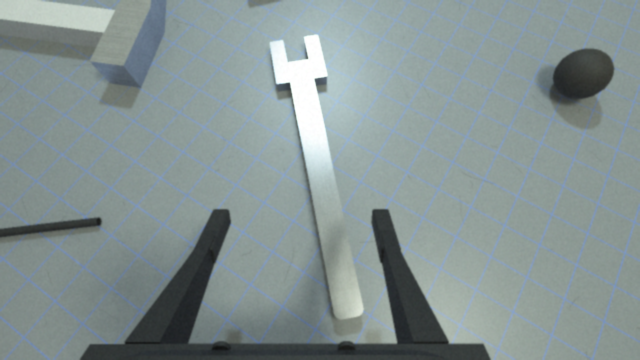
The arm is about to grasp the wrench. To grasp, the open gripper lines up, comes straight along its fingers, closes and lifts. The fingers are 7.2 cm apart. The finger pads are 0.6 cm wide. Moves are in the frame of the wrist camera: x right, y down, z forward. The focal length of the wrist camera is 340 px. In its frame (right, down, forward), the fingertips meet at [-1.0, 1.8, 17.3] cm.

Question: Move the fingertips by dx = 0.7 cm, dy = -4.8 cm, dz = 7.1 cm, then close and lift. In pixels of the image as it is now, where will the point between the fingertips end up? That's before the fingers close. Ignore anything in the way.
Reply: [316, 139]

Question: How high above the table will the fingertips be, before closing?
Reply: 1.2 cm

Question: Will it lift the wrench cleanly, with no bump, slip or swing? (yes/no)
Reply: yes
